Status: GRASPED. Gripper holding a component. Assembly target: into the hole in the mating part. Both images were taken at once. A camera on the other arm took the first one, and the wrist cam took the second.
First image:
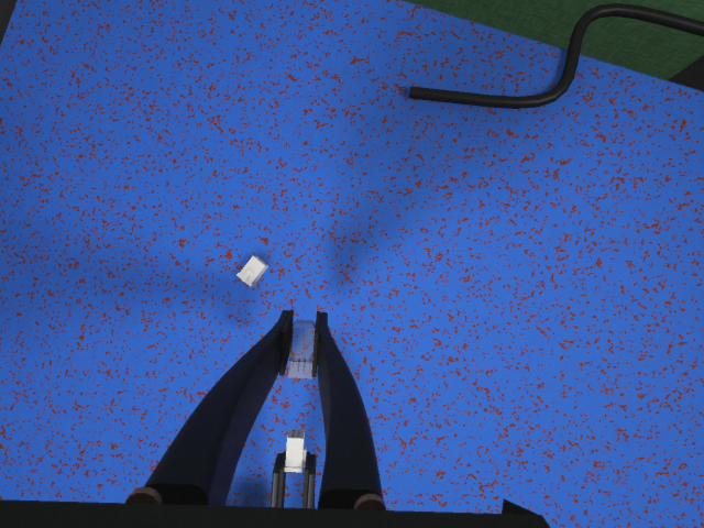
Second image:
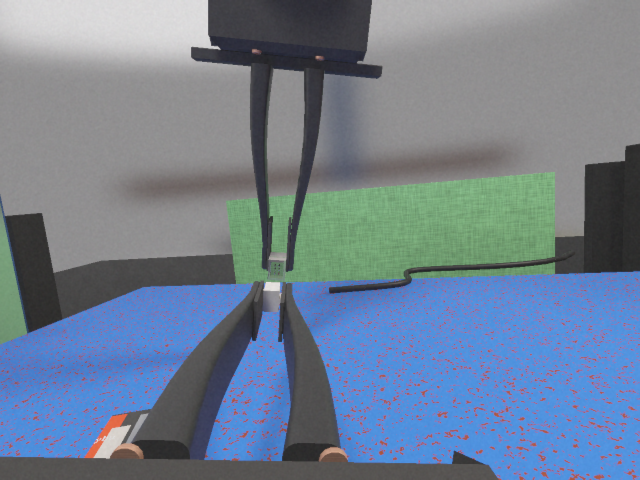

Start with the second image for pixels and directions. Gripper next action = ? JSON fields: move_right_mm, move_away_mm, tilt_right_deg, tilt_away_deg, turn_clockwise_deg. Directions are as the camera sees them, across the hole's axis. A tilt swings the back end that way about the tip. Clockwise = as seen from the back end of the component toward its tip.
{"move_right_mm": 0.0, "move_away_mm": -3.7, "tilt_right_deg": 0, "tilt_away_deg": -2, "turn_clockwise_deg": 1}
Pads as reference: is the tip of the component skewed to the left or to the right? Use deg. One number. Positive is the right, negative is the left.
0
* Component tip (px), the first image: [296, 433]
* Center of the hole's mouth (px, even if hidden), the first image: [300, 373]
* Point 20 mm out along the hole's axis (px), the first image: [298, 417]
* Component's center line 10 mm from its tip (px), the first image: [294, 453]
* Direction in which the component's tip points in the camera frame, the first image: [0.07, -1.00, -0.07]
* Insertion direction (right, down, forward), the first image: [0.07, -1.00, -0.04]
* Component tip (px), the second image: [272, 290]
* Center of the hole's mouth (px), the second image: [276, 270]
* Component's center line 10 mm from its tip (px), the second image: [271, 297]
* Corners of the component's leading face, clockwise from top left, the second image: [266, 281], [280, 282], [279, 299], [265, 298]
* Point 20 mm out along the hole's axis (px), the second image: [275, 279]
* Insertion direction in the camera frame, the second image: [-0.06, -0.19, 0.98]
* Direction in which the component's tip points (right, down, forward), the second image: [-0.06, -0.22, 0.97]
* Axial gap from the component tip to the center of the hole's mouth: 29.1 mm
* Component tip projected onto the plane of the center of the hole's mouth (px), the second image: [275, 275]
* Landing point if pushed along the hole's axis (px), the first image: [300, 371]
